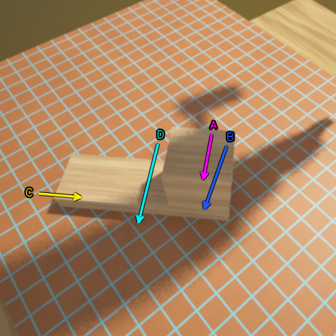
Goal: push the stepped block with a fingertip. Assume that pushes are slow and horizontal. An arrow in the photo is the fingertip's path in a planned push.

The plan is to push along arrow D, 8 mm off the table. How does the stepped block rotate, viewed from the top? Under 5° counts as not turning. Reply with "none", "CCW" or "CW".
CCW
